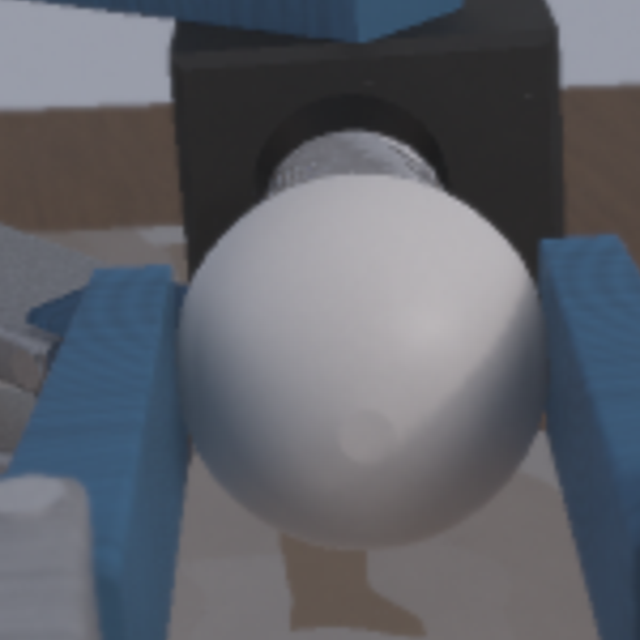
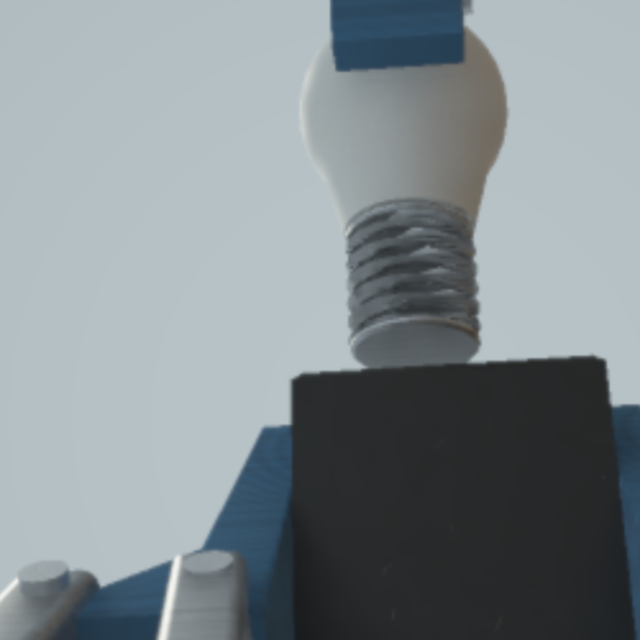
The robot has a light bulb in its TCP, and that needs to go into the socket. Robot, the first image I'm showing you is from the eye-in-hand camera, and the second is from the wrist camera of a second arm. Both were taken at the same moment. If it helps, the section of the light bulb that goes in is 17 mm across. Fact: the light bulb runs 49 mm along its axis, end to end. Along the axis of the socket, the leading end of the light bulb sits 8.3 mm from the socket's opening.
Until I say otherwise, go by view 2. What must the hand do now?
It's lined up and straight, so guide it straight in.
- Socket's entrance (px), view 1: (350, 189)
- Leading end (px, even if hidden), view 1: (352, 217)
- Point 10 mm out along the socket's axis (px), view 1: (353, 223)
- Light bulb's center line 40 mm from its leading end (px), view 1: (364, 387)
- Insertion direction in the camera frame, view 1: [-0.01, -0.33, 0.94]
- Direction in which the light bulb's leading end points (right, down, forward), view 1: [-0.01, -0.33, 0.94]
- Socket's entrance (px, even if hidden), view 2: (419, 413)
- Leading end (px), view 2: (415, 351)
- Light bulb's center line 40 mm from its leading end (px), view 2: (402, 81)
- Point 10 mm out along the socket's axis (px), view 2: (415, 338)
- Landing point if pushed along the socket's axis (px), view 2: (419, 413)
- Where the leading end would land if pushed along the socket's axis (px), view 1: (350, 189)
